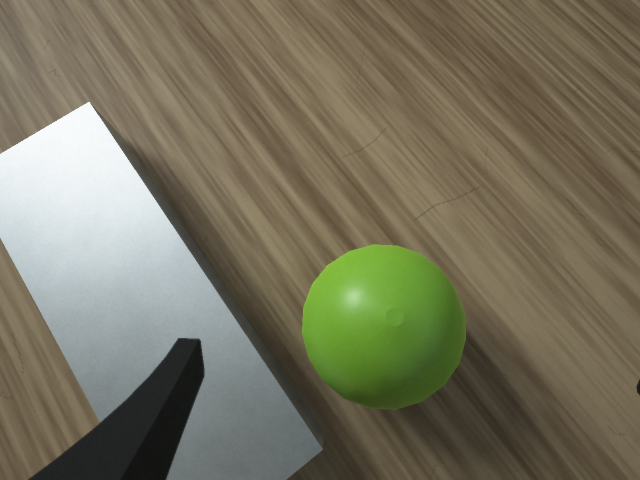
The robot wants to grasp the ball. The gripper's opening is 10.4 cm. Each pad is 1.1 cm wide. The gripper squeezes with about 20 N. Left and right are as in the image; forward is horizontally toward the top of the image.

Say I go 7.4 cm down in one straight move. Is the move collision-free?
No
